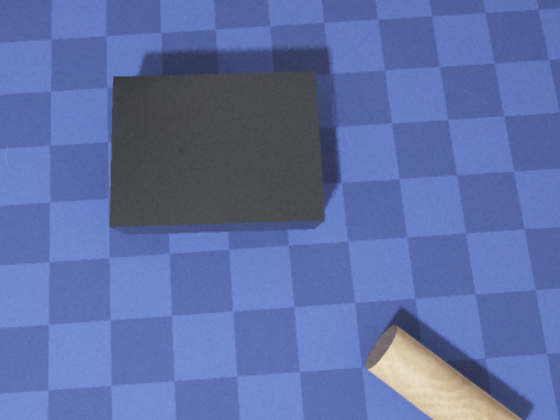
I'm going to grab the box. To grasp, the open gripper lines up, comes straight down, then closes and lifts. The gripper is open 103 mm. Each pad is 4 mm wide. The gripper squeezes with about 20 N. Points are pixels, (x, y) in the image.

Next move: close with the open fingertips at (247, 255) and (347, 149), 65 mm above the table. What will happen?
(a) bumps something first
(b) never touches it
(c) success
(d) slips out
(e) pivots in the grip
b
